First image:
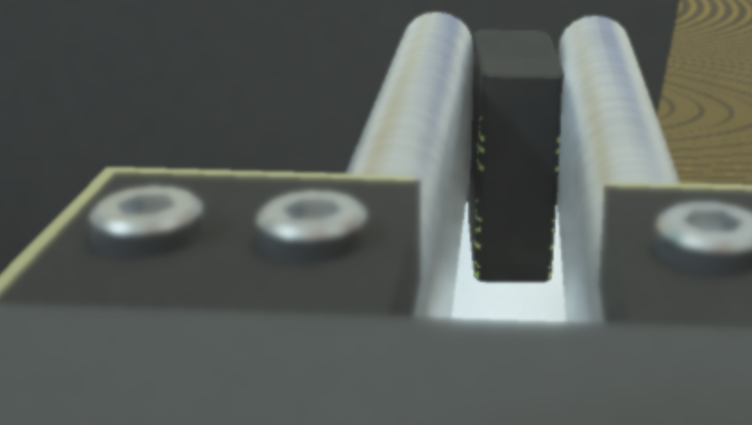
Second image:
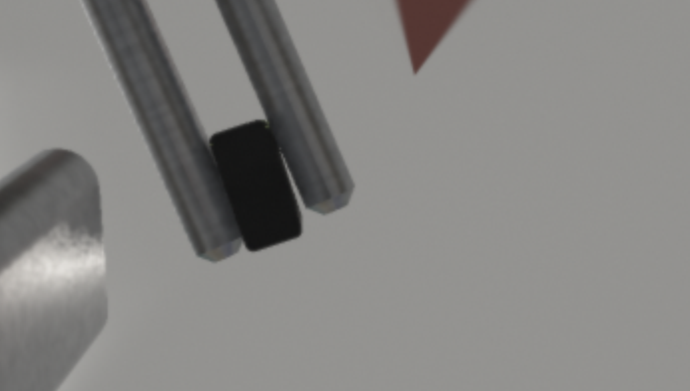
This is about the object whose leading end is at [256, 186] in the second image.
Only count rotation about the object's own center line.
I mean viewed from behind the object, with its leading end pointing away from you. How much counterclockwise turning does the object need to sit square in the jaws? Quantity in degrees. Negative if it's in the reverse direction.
-5

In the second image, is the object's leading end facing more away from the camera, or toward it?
toward

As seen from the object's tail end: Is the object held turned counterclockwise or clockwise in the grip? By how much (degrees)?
counterclockwise, 5°

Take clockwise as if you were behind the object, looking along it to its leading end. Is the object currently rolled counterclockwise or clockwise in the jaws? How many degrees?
counterclockwise, 5°

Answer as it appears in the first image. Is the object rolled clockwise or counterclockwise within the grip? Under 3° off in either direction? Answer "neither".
counterclockwise
